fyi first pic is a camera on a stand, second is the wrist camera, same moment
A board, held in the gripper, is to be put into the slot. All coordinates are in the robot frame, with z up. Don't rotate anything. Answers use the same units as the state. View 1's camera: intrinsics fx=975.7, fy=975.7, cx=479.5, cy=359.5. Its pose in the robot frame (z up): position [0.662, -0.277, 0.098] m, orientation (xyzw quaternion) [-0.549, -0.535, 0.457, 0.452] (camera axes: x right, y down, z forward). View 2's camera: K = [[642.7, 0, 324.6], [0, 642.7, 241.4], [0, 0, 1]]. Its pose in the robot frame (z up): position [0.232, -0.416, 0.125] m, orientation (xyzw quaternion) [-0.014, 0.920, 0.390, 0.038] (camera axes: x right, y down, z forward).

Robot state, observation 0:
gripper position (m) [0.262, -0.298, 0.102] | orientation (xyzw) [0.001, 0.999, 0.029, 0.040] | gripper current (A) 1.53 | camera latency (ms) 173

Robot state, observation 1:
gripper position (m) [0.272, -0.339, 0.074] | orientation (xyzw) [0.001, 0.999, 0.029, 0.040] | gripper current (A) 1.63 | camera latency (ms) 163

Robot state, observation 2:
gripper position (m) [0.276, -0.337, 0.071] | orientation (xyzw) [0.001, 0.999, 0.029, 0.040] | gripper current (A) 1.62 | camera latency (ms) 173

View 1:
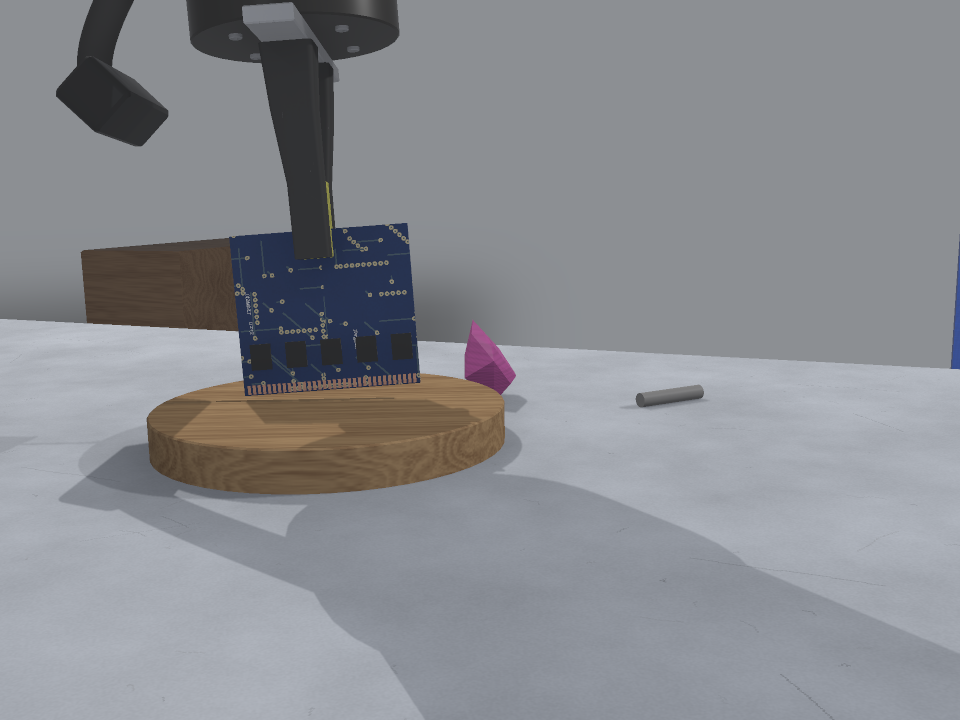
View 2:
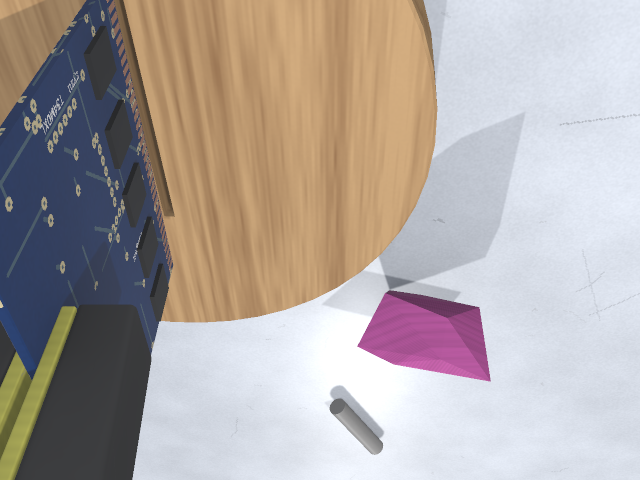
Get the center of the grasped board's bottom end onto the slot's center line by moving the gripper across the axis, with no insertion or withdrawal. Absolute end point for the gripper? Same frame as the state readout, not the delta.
[0.276, -0.348, 0.071]
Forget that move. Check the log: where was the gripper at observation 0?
[0.262, -0.298, 0.102]
